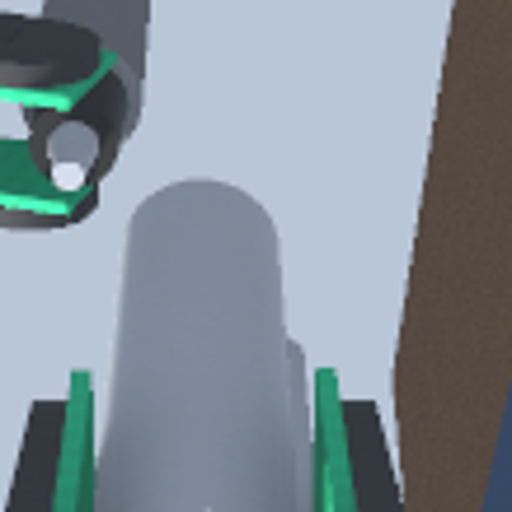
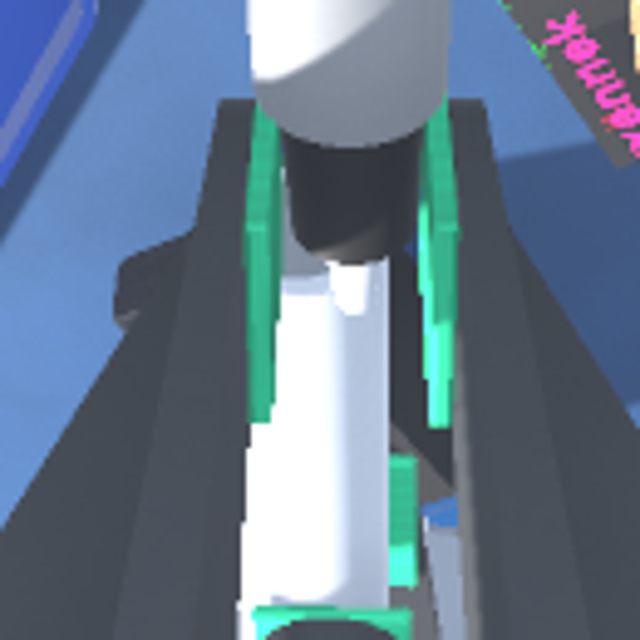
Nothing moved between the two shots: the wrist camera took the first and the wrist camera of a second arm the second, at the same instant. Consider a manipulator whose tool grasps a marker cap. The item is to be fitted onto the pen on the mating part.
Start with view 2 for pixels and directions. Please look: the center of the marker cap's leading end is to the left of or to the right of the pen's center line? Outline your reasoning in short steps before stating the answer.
Leading end at (297, 226), pen at (355, 298)
Gap along the axis ≈ 5.4 mm
Pushed straight on, it lands at (294, 176)
Its miss has a component of 56.4 px left
Scale that way ≈ 13.88 px/mm
Offset = 56.4 / 13.88 = 4.1 mm
Answer: left

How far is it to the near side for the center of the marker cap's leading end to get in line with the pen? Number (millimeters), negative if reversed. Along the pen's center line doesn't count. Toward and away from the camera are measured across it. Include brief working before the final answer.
View 2: leading end at (297, 226), pen at (355, 298)
View 1: leading end at (200, 251), pen at (68, 176)
Let g be the gap along the axis, d the offset away from view 2's camera, and s the offset to the right in view 2
s ≈ -4.1 mm
In view 2 it looks -5.5 mm out along the axis: 0.66 g - 0.75 d - 0.02 s = -5.5
In view 1 it looks 12.6 mm across the axis (right is positive): 0.99 d - 0.11 s = 12.6
Solving: g = 5.5 mm, d = 12.3 mm
Answer: 12.3

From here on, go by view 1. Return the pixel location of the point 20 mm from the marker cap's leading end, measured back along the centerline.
(198, 352)

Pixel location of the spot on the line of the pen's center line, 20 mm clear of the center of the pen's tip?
(53, 265)

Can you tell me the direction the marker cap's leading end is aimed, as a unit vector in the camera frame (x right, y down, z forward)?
[0.01, -0.49, 0.87]

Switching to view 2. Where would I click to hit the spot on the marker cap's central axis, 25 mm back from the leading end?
(306, 430)

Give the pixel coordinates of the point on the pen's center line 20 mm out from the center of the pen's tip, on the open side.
(359, 470)

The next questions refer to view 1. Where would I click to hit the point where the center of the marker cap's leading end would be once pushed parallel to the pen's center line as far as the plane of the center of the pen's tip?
(200, 228)
